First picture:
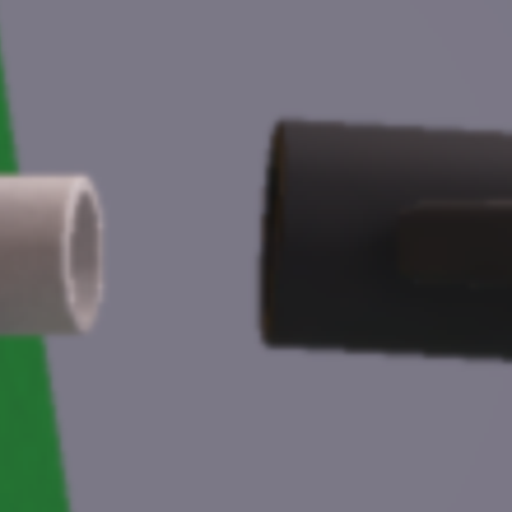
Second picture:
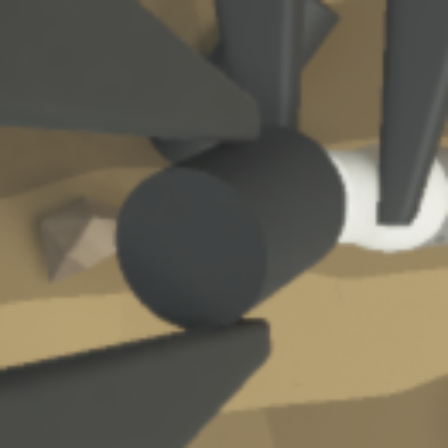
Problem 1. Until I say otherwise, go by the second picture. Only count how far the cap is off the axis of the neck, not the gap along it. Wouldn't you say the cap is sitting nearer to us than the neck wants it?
Yes
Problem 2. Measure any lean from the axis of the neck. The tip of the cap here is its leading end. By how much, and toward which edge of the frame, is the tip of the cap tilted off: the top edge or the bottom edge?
13° toward the top edge
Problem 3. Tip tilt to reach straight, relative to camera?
4° away from the camera.
